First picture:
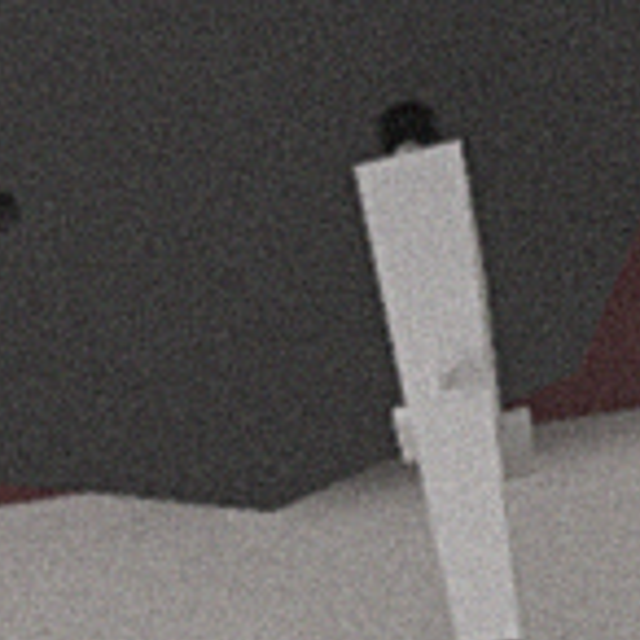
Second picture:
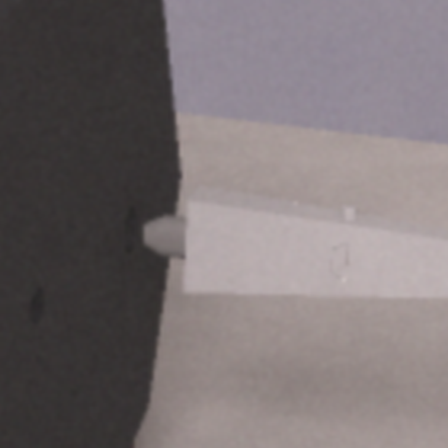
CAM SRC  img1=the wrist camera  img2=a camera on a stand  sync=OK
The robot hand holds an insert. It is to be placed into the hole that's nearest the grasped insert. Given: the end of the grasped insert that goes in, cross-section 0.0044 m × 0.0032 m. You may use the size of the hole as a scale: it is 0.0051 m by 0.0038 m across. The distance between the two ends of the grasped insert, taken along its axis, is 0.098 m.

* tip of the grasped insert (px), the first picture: (411, 157)
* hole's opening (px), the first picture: (409, 134)
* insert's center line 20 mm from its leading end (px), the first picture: (452, 405)
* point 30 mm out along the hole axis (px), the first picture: (425, 521)
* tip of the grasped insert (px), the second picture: (145, 233)
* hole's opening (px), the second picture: (130, 229)
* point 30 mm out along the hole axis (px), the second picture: (410, 262)
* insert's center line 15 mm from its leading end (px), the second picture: (285, 247)
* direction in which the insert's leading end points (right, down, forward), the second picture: [-0.97, -0.10, 0.21]
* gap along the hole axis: 1.6 mm
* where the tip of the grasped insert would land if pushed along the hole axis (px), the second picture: (130, 232)
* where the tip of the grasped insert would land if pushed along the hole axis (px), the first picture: (410, 138)

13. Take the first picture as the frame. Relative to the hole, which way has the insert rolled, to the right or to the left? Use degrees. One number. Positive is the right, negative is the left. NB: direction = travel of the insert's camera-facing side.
0

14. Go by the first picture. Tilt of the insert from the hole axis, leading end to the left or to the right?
left

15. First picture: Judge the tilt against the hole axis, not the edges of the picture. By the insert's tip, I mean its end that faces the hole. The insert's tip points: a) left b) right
a

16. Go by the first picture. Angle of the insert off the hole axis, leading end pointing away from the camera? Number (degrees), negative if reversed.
0

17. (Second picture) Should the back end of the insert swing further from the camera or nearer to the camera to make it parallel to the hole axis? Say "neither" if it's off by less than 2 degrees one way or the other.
nearer

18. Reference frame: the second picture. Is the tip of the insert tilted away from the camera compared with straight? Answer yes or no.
no
